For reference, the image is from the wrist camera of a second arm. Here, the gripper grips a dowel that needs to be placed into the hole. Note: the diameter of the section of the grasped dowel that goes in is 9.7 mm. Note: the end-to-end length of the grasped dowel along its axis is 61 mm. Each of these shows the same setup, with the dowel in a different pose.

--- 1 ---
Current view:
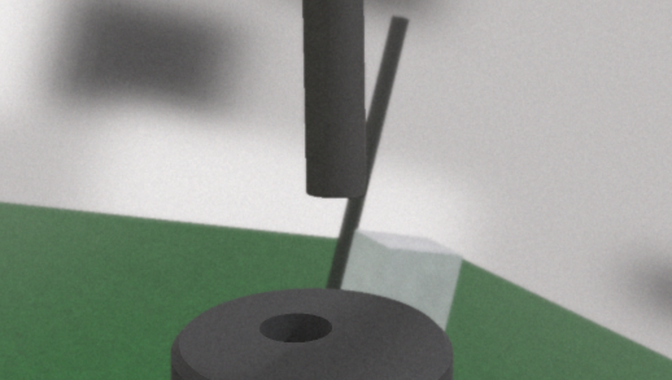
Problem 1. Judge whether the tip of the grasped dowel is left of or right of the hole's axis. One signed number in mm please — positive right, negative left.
6.6
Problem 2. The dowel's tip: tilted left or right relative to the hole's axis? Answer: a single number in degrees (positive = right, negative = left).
1
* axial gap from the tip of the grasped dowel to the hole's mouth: 23.3 mm

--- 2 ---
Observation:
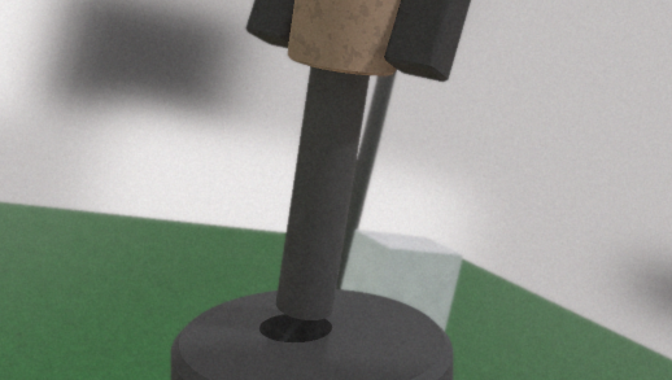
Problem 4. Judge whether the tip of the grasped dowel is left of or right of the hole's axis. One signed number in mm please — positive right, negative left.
1.4
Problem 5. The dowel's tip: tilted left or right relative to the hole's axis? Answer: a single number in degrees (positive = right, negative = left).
-8
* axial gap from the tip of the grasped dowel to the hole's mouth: 2.8 mm

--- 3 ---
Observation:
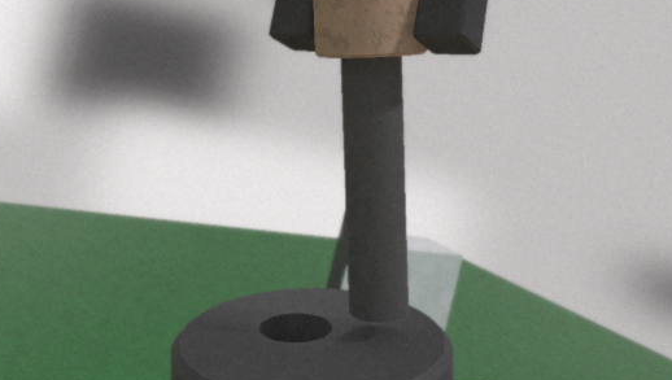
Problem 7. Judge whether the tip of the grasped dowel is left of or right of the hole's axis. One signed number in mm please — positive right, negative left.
13.6
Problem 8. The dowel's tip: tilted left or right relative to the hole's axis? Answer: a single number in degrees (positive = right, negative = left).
2
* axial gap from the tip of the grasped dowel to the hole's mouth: 3.8 mm

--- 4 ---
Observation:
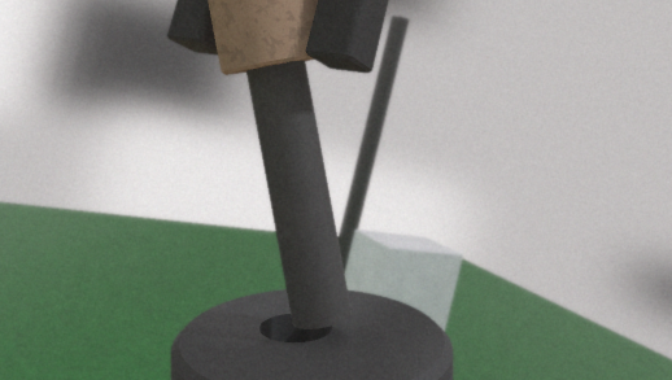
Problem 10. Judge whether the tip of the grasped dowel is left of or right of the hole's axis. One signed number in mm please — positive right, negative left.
4.3
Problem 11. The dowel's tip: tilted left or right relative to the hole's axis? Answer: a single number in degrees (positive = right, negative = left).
10
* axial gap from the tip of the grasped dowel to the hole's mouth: 2.9 mm
